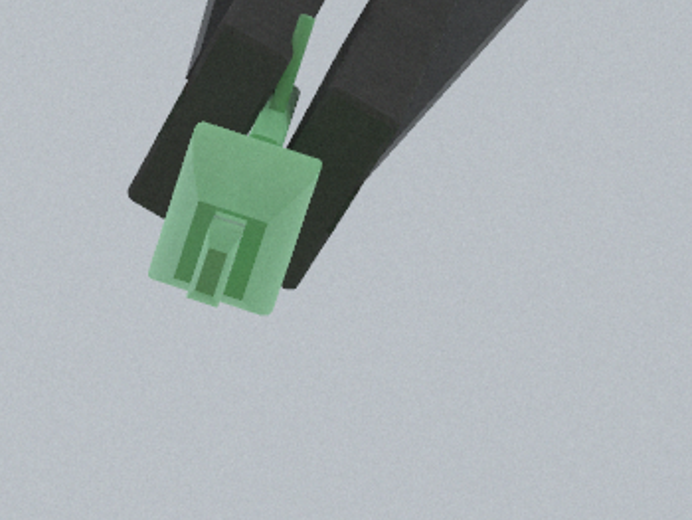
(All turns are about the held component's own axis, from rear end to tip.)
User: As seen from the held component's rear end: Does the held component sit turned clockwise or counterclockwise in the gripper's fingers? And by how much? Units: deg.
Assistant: clockwise, 11.9°

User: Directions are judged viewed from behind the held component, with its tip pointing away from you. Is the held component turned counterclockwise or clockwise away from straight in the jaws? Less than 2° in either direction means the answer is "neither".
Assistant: clockwise
